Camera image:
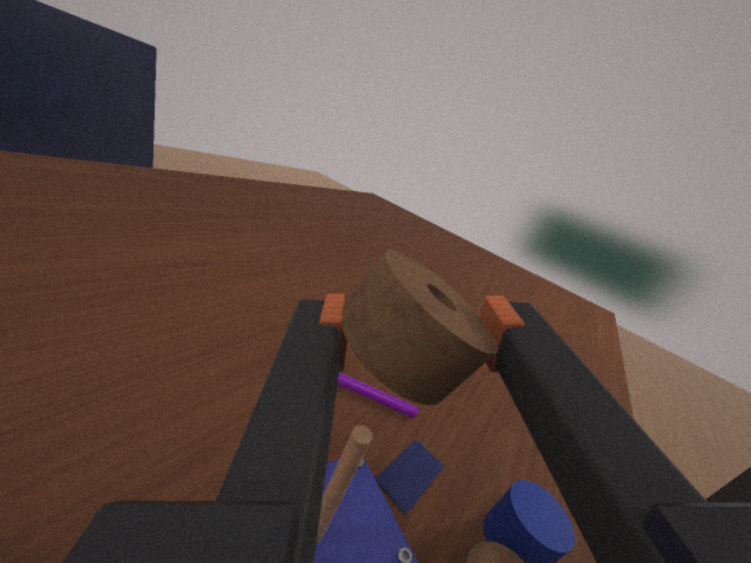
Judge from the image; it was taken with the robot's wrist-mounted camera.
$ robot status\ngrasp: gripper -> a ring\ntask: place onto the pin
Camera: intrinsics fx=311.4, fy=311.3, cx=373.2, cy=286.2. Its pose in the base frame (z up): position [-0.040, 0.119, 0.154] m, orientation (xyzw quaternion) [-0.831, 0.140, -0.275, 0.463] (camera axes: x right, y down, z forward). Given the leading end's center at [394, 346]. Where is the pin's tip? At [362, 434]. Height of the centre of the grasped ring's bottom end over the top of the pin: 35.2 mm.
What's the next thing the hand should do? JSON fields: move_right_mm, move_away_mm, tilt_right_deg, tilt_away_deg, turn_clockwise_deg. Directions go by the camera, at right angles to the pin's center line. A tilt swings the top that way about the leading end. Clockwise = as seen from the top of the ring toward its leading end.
{"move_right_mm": 2.8, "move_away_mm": -2.9, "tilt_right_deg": -17, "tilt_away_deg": -7, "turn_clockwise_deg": 0}

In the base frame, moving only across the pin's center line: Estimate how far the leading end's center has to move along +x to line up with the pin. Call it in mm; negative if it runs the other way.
-0.4

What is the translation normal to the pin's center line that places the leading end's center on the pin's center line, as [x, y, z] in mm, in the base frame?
[-0.4, -4.0, 0.0]

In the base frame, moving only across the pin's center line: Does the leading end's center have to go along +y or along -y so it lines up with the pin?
-y

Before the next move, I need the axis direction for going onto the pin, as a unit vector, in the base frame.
[0.00, 0.00, -1.00]

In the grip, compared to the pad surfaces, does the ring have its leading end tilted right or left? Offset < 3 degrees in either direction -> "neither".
left

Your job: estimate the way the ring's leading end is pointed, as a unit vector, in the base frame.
[-0.28, 0.15, -0.95]
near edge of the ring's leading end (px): [379, 381]
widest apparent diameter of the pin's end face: 21 px
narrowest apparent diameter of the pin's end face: 17 px
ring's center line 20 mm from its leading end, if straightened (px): [420, 290]
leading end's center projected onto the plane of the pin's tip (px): [358, 424]
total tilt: 18.2 degrees
